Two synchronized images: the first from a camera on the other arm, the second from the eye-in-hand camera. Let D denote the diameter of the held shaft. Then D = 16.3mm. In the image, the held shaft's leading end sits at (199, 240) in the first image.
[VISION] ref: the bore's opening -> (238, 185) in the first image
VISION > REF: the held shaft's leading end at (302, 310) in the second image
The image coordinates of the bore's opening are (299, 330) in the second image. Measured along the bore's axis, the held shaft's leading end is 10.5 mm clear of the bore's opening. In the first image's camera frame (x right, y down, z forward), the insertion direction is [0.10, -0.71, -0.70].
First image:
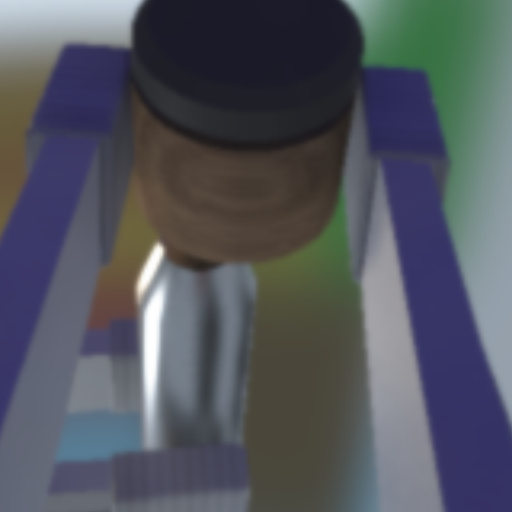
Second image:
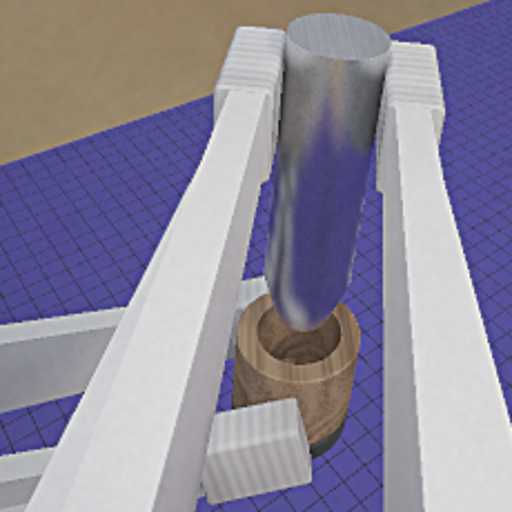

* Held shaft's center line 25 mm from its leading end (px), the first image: (195, 347)
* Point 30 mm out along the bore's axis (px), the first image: (228, 324)
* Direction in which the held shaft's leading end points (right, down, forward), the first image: [0.10, -0.71, -0.70]
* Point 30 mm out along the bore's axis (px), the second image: (313, 216)
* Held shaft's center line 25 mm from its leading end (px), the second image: (316, 209)
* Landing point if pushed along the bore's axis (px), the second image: (297, 348)
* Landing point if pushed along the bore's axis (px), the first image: (201, 187)
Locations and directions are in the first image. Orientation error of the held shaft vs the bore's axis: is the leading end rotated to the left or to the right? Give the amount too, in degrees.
0°
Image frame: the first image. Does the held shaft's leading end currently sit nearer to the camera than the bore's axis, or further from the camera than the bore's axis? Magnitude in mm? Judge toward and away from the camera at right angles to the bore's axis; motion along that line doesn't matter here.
0.5 mm nearer
